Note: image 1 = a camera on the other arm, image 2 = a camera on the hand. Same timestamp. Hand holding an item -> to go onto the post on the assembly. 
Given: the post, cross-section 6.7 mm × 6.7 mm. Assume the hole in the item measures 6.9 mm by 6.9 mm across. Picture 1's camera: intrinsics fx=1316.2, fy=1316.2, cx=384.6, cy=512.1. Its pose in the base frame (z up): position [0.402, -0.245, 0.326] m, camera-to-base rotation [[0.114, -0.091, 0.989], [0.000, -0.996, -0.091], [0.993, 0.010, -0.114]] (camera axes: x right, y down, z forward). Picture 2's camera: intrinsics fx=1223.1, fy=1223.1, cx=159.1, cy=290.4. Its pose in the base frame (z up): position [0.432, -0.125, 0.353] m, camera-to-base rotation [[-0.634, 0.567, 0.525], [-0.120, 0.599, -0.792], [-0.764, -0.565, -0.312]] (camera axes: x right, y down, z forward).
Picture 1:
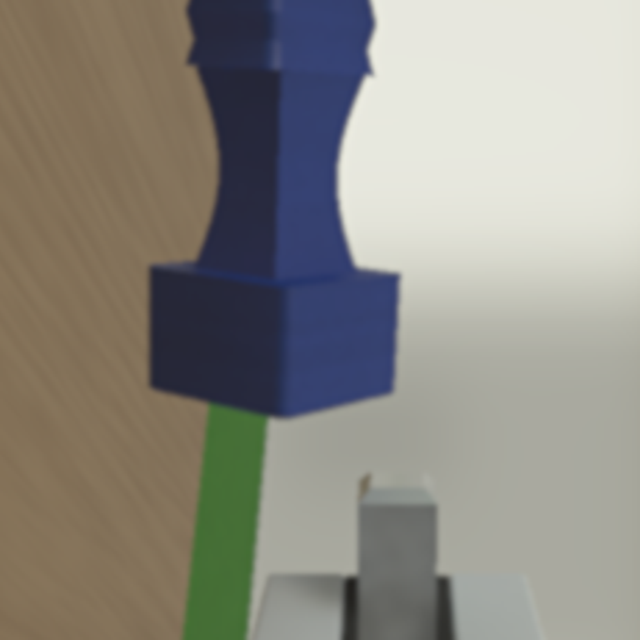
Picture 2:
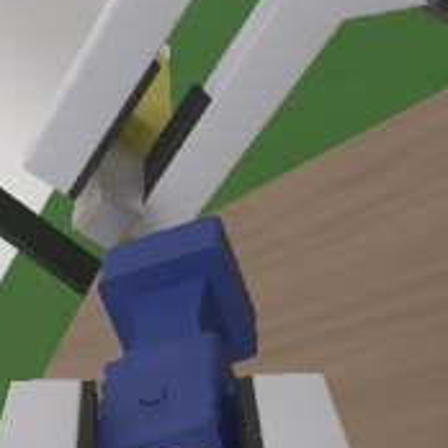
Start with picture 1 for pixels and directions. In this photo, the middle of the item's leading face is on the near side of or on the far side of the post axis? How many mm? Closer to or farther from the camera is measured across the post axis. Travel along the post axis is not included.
Near side, 1 mm
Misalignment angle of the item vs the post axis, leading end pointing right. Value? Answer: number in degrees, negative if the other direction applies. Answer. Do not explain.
-3.0
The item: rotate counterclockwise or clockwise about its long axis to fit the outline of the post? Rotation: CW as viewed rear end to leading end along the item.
Counterclockwise
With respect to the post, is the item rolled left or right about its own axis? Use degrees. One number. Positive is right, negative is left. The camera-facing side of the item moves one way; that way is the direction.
-36.0
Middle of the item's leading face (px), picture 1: x=273, y=391
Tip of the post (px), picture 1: x=397, y=479
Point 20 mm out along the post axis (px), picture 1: x=398, y=242
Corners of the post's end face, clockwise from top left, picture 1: x=370, y=472, x=423, y=472, x=425, y=488, x=370, y=488
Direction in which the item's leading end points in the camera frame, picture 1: [-0.05, 0.95, 0.30]
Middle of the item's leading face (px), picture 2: x=181, y=283
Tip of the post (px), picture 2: x=107, y=224
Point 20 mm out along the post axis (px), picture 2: x=101, y=293
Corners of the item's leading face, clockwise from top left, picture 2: x=102, y=248, x=218, y=211, x=258, y=317, x=145, y=351
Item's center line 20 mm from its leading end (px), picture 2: x=175, y=361
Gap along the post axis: 8 mm
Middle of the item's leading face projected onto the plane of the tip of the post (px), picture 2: x=179, y=256
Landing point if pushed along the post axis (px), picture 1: x=275, y=484
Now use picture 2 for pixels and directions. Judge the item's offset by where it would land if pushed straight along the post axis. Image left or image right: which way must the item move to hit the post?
Image left
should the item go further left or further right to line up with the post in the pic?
further left
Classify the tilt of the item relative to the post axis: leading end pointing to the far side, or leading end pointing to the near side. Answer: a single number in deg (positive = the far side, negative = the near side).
0.6
